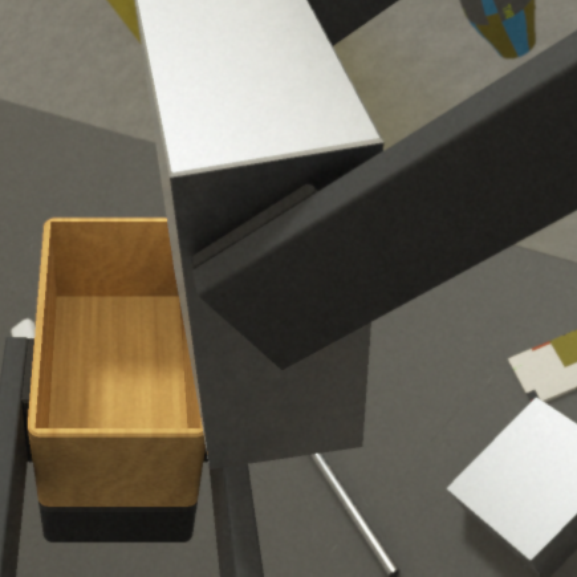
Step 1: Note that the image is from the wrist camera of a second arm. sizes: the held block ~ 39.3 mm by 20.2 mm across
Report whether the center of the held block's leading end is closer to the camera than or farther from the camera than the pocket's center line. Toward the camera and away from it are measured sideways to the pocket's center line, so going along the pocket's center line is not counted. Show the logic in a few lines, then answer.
Leading end at [257, 348], pocket at [118, 314]
Gap along the axis ≈ 8.3 mm
Pushed straight in, it lands at [250, 381]
Its miss has a component of 53.5 px closer to the camera
Scale that way ≈ 4.97 px/mm
Offset = 53.5 / 4.97 = 10.8 mm
So: Closer
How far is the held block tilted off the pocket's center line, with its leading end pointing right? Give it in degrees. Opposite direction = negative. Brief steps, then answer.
Leading end at [257, 348]
30 mm back along its center line: [247, 190]
If it were straight, that would be at [286, 201]
The difference has a component of 38.7 px left
At about 8.15 px/mm, that's 38.7 / 8.15 = 4.7 mm
Its back end leans asin(4.7 / 30) = 9° that way, so its leading end points right
So: 9
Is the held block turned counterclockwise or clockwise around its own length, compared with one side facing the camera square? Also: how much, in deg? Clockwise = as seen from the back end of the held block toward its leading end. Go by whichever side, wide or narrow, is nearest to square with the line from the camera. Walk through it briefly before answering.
Across its leading end, its midline runs from [190, 359] to [325, 338]
Square to the camera, that would run from [189, 351] to [326, 345]
So it's rolled about 8° counterclockwise
So: Counterclockwise, 8°
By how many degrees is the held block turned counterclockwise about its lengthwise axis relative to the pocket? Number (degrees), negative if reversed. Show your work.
Across its leading end, its midline runs from [190, 359] to [325, 338]
Matched to the pocket, that would run from [189, 355] to [326, 342]
So it's rolled about 4° counterclockwise
So: 4
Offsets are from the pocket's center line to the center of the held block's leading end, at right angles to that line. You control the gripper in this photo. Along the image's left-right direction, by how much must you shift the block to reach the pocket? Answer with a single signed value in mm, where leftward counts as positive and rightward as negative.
+22.2 mm
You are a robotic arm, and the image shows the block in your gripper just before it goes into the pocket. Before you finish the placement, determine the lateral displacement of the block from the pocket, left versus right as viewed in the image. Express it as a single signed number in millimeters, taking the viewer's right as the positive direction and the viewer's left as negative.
+22.2 mm
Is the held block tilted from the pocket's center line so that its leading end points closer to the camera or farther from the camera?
Closer
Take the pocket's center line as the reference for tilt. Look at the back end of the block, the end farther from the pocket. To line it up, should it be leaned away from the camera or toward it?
Toward it
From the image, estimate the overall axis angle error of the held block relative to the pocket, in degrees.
10°
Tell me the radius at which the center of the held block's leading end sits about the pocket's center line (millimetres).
24.6 mm
